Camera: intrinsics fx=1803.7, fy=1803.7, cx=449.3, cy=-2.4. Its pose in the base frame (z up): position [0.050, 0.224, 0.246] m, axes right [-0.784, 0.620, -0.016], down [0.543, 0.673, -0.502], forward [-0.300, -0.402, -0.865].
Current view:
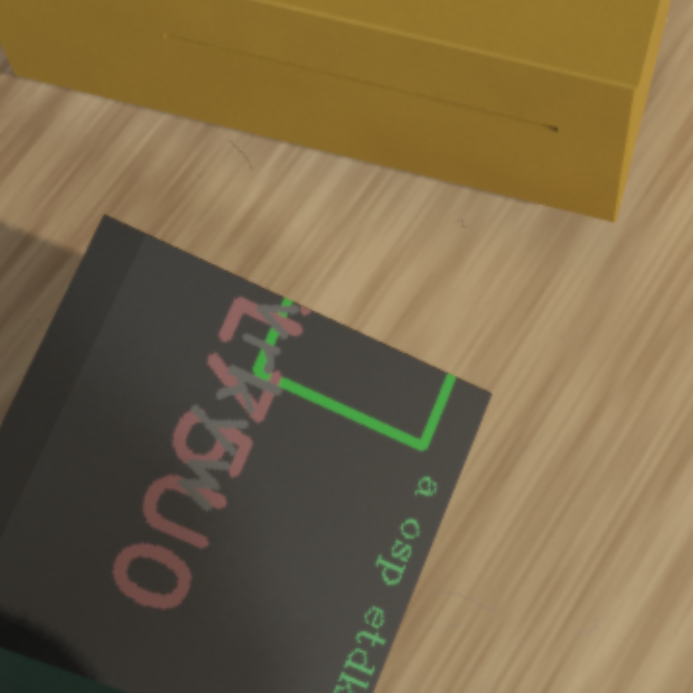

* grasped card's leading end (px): (300, 305)
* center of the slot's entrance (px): (358, 82)
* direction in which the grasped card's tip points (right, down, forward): [0.38, -0.87, 0.32]
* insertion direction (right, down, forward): [0.27, -0.84, 0.48]
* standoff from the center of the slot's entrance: 31.0 mm
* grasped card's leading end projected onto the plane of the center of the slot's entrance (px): (371, 91)
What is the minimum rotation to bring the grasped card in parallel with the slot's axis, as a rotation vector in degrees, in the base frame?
[5, -7, 7]
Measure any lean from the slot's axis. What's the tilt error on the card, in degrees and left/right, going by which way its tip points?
5.5° right
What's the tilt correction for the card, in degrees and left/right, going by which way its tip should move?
5.5° left
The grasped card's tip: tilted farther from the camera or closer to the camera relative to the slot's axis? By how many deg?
closer, 10.1°
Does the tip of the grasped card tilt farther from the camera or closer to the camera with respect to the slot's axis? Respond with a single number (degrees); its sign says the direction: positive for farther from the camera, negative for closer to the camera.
-10.1
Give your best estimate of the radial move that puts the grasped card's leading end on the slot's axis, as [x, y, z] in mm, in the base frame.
[1.1, -1.4, 1.9]
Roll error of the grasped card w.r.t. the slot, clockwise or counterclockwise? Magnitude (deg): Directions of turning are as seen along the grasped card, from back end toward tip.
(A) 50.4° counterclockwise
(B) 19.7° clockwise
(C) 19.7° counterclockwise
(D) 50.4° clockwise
B
